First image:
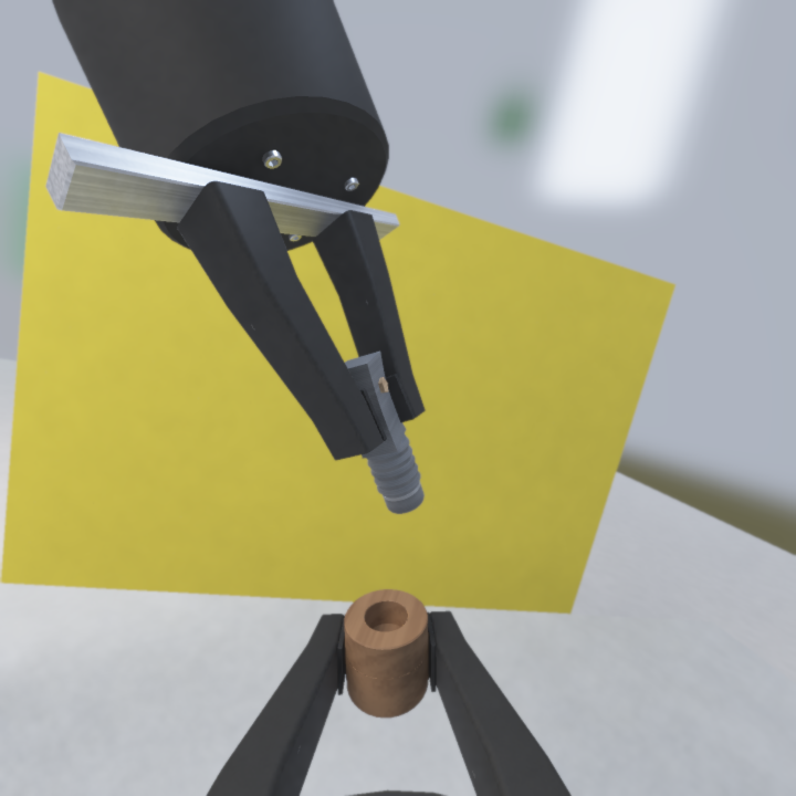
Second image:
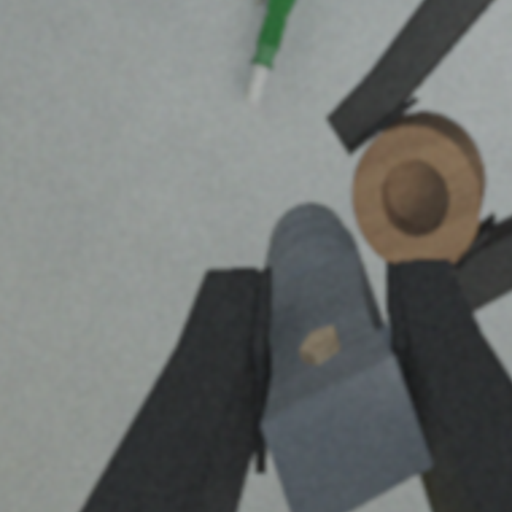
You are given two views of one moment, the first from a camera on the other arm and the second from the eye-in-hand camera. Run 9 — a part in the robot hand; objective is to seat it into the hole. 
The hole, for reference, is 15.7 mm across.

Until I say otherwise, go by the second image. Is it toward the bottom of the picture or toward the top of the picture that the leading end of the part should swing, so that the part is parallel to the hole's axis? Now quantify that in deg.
6 degrees down
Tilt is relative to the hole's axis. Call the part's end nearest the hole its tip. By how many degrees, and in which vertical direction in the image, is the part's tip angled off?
6° up
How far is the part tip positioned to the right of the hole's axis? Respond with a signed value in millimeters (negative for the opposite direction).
-16
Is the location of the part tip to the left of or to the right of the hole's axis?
Left
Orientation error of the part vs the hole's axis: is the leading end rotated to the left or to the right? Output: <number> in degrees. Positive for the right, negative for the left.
-19
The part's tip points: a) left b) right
a
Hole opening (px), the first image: (386,614)
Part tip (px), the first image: (405,501)
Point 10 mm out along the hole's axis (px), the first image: (385,588)
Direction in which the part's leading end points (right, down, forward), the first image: [0.30, 0.91, 0.28]
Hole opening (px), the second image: (414,197)
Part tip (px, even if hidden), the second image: (308,244)
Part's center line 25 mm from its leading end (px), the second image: (321,310)
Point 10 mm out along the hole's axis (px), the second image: (408,208)
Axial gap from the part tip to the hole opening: 37 mm
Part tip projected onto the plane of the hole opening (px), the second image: (347,198)
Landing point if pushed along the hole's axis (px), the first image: (407,590)
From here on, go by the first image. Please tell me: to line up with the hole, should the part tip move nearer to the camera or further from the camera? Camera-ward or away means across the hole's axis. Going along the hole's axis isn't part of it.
Nearer
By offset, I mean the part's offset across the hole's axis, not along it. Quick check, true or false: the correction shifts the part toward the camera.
True
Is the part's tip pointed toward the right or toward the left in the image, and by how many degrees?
Toward the right, 16°
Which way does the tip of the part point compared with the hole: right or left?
Right
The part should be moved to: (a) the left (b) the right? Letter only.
a
